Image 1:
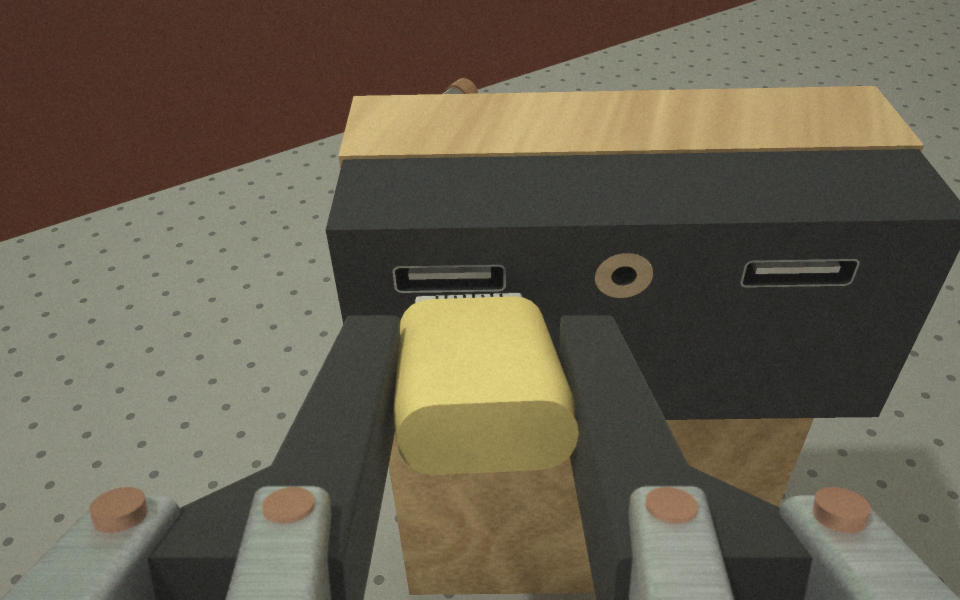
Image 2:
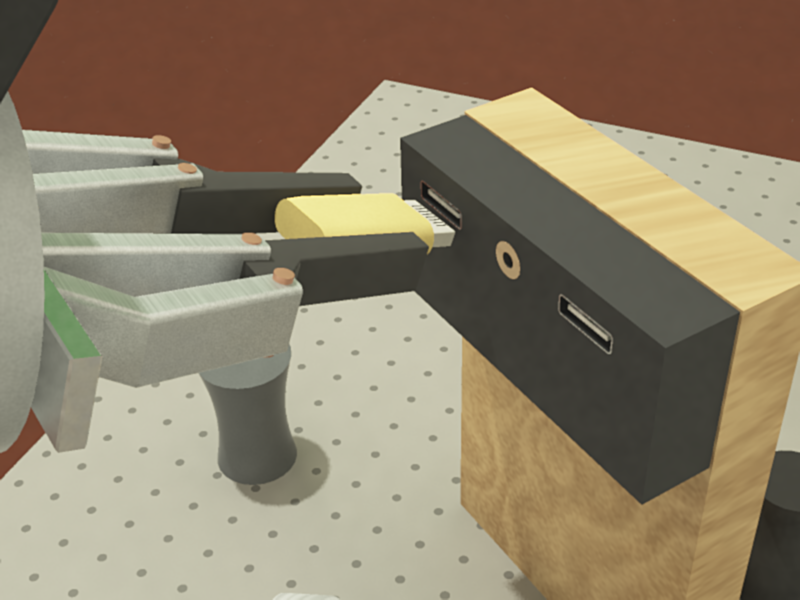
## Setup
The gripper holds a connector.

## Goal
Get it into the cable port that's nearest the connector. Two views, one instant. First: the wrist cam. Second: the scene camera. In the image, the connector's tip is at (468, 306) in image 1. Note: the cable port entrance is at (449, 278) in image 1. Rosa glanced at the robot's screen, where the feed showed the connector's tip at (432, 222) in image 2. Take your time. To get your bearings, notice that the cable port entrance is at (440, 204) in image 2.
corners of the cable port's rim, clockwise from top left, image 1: (394, 268), (503, 266), (503, 289), (397, 291)
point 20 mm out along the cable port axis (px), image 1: (446, 361)
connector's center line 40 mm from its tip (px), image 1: (486, 422)
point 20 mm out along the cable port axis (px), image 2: (377, 228)
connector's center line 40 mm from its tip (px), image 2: (311, 229)
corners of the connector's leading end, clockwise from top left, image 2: (414, 199), (456, 231), (450, 246), (410, 214)
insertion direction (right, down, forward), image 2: [0.85, -0.35, 0.40]
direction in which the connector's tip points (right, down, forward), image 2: [0.76, -0.09, 0.65]
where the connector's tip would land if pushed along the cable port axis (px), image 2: (447, 216)
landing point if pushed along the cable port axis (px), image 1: (469, 287)
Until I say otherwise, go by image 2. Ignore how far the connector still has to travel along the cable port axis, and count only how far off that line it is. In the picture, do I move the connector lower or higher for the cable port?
Move it higher in the picture.
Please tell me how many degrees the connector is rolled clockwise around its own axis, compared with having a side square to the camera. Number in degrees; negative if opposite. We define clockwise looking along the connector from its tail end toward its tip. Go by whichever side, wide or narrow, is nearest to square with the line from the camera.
30.7
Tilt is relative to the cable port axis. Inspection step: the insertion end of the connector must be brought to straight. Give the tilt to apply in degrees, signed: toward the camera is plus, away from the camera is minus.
16.9°
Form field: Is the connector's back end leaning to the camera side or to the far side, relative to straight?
The back end leans 16.9° to the camera side.
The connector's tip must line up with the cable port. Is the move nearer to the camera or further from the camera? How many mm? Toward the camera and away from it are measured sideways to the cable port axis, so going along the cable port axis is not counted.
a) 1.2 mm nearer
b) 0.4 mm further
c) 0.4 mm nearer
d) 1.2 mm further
d
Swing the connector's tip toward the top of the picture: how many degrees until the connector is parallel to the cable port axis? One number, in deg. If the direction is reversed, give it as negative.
13.2
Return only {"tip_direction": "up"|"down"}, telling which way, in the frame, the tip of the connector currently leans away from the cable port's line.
{"tip_direction": "down"}
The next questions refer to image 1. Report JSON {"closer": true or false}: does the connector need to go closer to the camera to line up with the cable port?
{"closer": true}
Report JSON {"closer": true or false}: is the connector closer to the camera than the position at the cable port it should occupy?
{"closer": false}
